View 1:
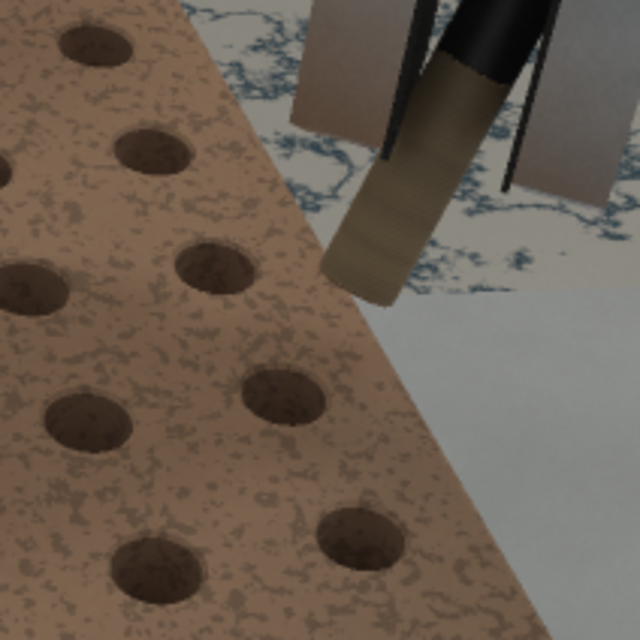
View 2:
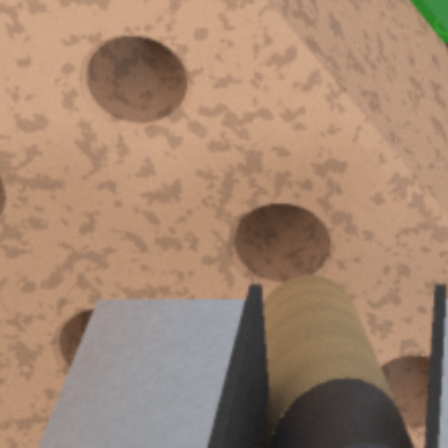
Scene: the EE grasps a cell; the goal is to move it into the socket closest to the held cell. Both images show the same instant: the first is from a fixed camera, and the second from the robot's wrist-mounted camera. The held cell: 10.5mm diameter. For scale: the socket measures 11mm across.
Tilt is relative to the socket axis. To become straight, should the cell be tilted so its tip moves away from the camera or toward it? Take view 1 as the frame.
It should be tilted so its tip moves away from the camera.

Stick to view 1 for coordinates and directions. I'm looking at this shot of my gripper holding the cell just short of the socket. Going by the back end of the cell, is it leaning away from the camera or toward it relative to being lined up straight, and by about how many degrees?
Away from the camera, 26.9°

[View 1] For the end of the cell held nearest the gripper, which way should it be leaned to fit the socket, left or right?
left

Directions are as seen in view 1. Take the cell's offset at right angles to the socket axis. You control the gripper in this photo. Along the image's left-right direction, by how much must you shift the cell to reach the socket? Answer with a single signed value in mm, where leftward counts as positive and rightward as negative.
+6 mm

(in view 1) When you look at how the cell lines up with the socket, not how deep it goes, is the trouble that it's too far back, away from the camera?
Yes

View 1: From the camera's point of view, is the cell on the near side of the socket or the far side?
The far side.

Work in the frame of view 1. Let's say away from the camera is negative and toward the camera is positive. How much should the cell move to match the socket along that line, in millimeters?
+4 mm
